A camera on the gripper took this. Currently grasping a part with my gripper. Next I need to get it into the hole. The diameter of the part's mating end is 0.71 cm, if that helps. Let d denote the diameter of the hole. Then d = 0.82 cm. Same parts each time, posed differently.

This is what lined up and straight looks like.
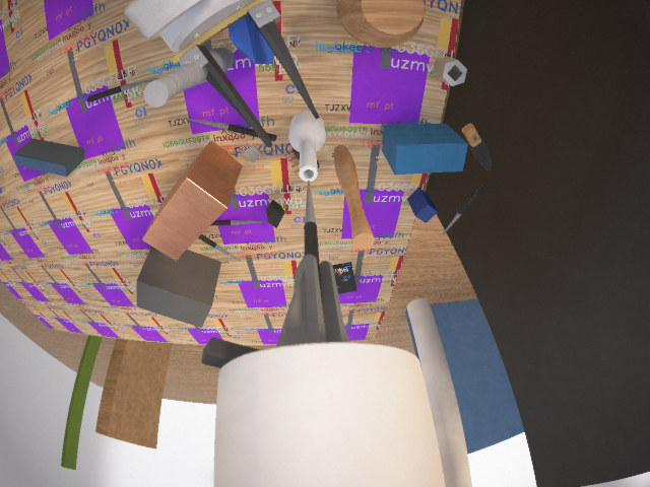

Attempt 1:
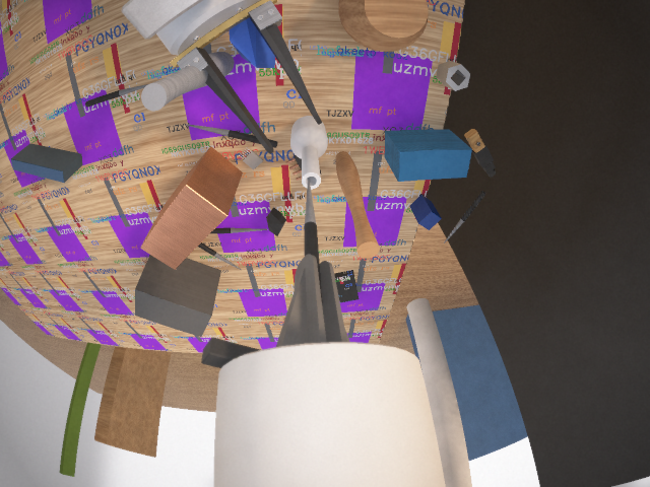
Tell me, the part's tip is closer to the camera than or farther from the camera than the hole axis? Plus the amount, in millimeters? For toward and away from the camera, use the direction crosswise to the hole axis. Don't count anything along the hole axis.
Closer, 1.2 mm
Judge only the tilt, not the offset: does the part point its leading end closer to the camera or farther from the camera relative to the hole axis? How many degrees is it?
Closer, 2 degrees
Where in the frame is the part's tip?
[308, 180]

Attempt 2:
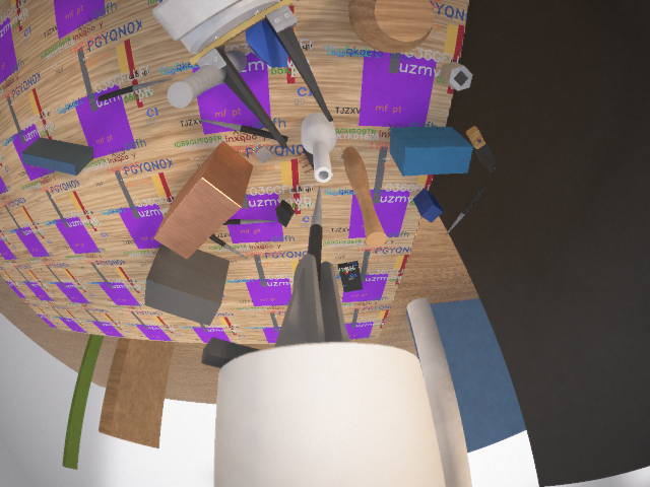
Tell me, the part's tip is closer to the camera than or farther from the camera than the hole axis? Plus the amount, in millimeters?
Closer, 0.5 mm
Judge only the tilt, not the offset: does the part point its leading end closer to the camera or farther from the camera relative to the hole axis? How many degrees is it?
Farther, 4 degrees
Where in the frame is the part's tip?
[319, 186]

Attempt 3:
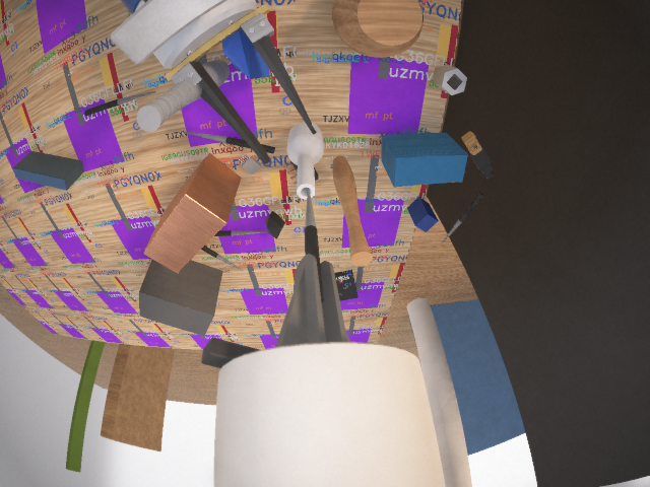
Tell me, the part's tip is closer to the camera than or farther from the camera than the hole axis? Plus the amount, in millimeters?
Closer, 2.8 mm
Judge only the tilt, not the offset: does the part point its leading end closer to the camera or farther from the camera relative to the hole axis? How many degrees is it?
Farther, 5 degrees
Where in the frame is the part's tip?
[308, 189]

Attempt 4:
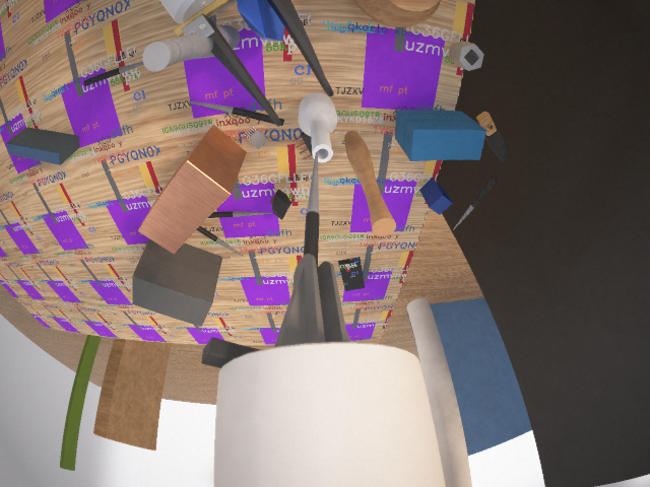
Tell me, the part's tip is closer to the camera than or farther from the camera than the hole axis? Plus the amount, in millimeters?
Closer, 3.0 mm
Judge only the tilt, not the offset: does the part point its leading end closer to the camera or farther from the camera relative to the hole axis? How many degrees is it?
Closer, 17 degrees
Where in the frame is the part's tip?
[316, 153]

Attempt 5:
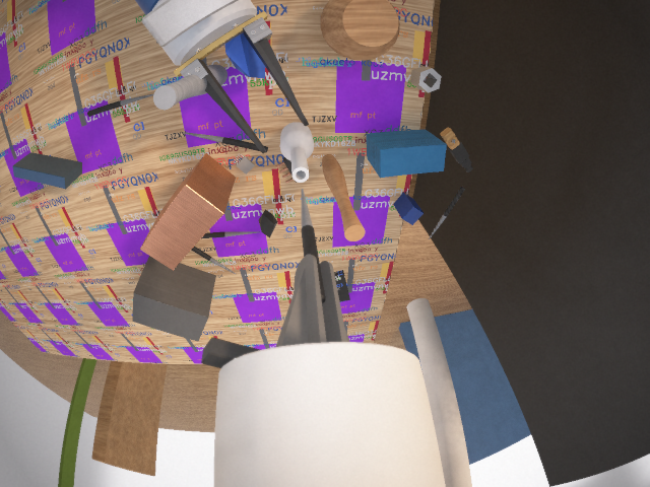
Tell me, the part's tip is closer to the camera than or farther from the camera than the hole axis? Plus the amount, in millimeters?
Closer, 0.2 mm
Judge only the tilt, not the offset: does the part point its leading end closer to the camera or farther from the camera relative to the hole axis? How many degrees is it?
0 degrees
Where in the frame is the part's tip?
[302, 189]

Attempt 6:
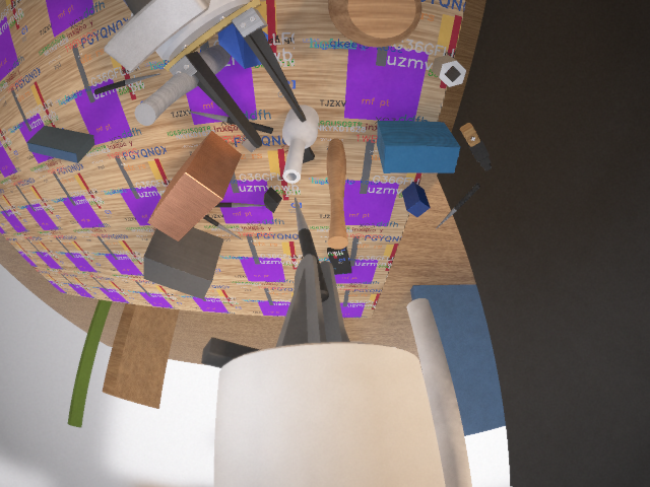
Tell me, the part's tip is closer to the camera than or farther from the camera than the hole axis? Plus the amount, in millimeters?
Farther, 1.1 mm
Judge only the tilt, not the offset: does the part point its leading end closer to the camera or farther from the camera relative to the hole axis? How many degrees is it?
Farther, 19 degrees
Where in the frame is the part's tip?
[295, 198]

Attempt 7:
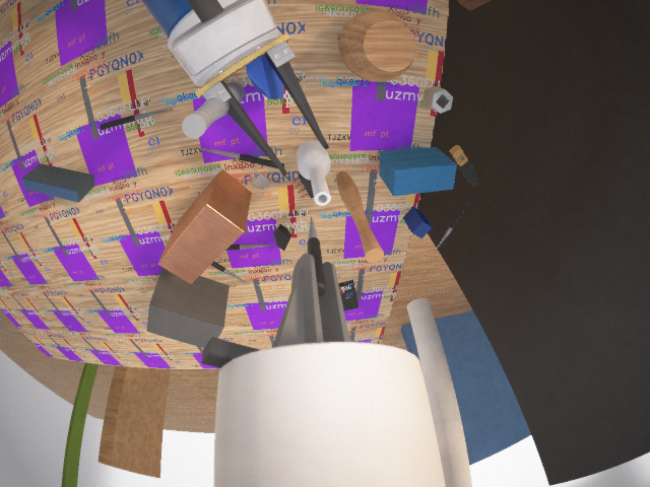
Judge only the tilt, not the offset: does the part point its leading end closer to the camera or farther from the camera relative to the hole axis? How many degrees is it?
Farther, 17 degrees
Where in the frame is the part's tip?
[311, 217]
